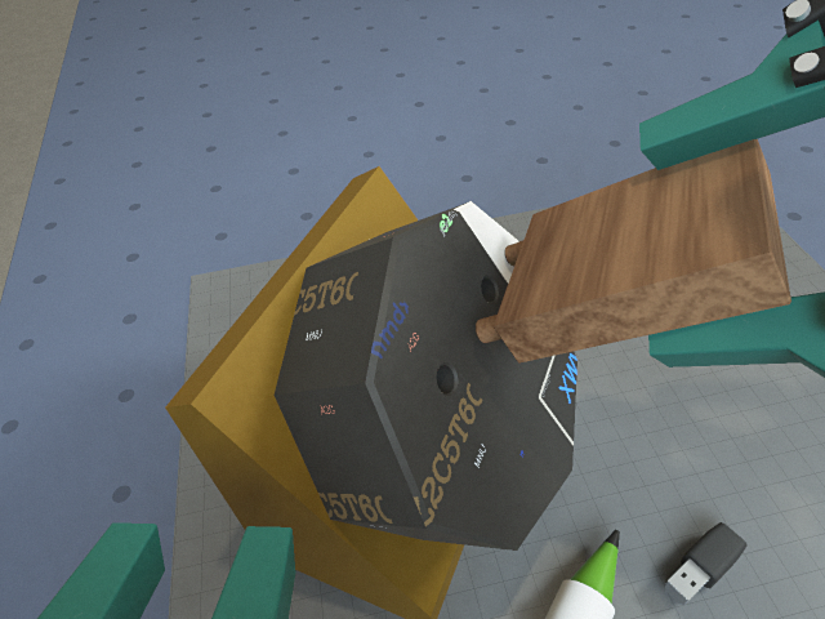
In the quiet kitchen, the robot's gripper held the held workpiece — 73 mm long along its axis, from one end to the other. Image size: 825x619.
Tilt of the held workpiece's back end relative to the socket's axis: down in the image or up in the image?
Up

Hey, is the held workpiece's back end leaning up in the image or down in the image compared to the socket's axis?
Up

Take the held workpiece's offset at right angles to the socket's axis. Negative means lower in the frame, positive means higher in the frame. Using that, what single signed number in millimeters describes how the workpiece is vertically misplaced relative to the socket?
+9.8 mm

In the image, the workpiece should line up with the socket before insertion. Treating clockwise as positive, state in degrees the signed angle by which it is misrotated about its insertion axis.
+2°

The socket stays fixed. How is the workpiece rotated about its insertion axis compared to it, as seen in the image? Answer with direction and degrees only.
clockwise 2 degrees

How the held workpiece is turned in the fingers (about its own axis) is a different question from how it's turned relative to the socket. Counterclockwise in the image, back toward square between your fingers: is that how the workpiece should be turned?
Yes

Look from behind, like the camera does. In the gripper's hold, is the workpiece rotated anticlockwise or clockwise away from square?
It's rotated clockwise by 29 degrees.

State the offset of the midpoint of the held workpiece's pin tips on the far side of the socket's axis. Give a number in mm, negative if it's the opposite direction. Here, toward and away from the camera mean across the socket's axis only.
12.9

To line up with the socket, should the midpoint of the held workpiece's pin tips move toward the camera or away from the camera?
Toward

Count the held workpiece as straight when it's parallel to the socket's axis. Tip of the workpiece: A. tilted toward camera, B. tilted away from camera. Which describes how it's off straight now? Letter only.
A

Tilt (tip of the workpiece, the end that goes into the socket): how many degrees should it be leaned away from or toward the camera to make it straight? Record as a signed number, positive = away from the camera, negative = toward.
5°

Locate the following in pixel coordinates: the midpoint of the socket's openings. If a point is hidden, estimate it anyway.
(470, 331)

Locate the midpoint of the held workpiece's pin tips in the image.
(496, 291)

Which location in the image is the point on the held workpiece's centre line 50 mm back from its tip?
(668, 238)

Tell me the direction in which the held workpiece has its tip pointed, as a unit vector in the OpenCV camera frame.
[-0.77, 0.24, 0.59]

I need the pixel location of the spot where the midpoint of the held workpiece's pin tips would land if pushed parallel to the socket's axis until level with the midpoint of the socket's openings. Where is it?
(488, 293)

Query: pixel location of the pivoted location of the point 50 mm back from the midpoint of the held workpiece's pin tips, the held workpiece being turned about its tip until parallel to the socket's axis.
(666, 252)
